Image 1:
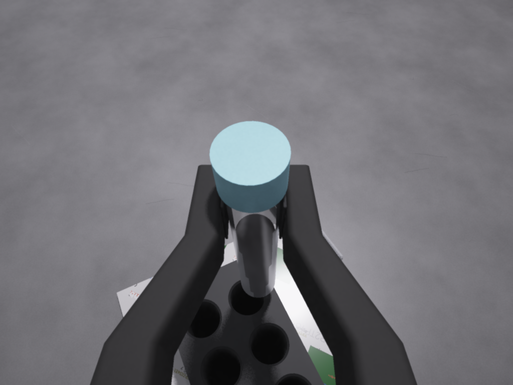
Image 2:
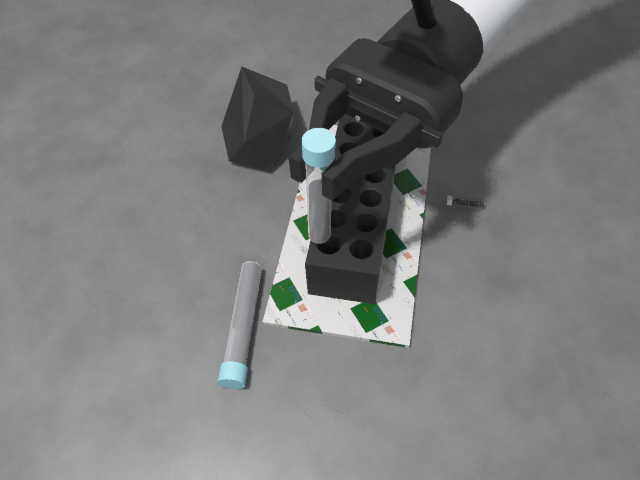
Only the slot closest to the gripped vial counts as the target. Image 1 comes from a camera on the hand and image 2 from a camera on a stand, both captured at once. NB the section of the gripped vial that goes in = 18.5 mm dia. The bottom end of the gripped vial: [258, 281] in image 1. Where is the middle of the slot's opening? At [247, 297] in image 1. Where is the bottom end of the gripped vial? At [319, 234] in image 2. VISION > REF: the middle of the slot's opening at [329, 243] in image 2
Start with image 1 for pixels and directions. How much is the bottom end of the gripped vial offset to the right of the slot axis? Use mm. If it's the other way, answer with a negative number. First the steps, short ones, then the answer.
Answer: Lower end at [258, 281], slot at [247, 297]
Gap along the axis ≈ 14.0 mm
Pushed straight in, it lands at [257, 288]
Its miss has a component of 10.7 px right
Scale that way ≈ 1.74 px/mm
Offset = 10.7 / 1.74 = 6.1 mm
So: 6.1

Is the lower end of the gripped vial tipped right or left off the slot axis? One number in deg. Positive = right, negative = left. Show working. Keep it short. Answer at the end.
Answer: Lower end at [258, 281]
50 mm back along its center line: [255, 243]
If it were straight, that would be at [259, 243]
The difference has a component of 3.6 px left
At about 2.36 px/mm, that's 3.6 / 2.36 = 1.5 mm
Its top leans asin(1.5 / 50) = 2° that way, so its lower end points right
So: 2

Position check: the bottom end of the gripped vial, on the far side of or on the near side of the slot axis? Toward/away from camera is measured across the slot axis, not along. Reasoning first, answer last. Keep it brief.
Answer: Image 1: lower end at [258, 281], slot at [247, 297]
Image 2: lower end at [319, 234], slot at [329, 243]
Let g be the gap along the axis, d the offset away from image 1's camera, and s the offset to the right in image 1
s ≈ 6.2 mm
In image 1 it looks 8.1 mm out along the axis: 0.27 g + 0.96 d - 0.05 s = 8.1
In image 2 it looks 7.6 mm out along the axis: 0.56 g - 0.67 d + 0.5 s = 7.6
Solving: g = 13.9 mm, d = 4.9 mm
So: far side

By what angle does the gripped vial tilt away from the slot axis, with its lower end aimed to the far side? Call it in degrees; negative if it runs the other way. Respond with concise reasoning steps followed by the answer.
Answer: If it were straight, the gripped vial would be seen about 18° from end-on
It's seen about 18° from end-on
Its top leans 18 - 18 = 0°
So: 0
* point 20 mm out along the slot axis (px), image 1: [246, 286]
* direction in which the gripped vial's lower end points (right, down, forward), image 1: [0.03, 0.53, 0.85]
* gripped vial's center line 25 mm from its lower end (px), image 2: [319, 217]
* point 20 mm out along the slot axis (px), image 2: [328, 230]
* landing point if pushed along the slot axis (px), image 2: [320, 244]

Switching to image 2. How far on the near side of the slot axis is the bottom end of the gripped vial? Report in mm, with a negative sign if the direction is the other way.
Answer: 0.1
